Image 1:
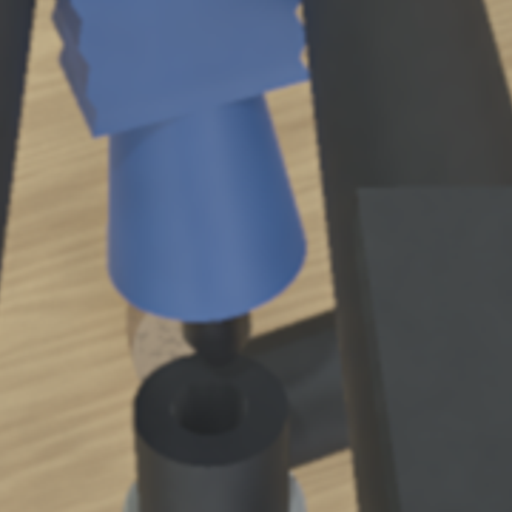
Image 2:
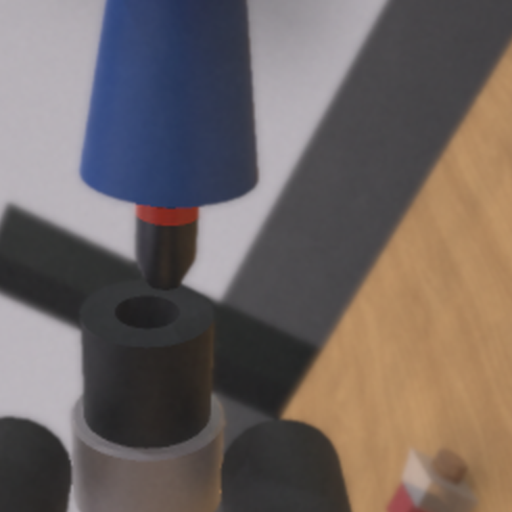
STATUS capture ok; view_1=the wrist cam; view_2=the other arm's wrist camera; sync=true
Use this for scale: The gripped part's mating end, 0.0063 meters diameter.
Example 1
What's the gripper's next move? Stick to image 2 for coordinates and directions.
Tilt the gripped part's tail end 4° closer to the camera, pivoting on its leading end. Move the gripped part 1.7 mm left and 1.6 mm farther from the camera. Then push it straight in.
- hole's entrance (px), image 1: (210, 406)
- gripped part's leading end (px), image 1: (220, 352)
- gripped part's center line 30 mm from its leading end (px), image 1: (182, 70)
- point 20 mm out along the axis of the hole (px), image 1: (202, 228)
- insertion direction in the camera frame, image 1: [0.04, 0.88, 0.47]
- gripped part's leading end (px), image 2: (163, 282)
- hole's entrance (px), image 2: (147, 311)
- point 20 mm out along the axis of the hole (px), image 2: (147, 126)
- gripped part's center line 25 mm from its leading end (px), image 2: (175, 27)
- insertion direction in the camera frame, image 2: [0.00, 0.79, 0.61]
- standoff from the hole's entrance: 4.3 mm
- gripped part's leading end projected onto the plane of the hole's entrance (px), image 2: (163, 320)
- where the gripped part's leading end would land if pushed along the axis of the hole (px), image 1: (221, 389)
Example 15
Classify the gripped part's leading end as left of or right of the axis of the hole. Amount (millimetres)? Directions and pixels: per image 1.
right, 1.1 mm
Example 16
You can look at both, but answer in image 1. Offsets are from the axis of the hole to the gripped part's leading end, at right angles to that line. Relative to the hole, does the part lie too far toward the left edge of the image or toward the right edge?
It lies too far toward the right edge.
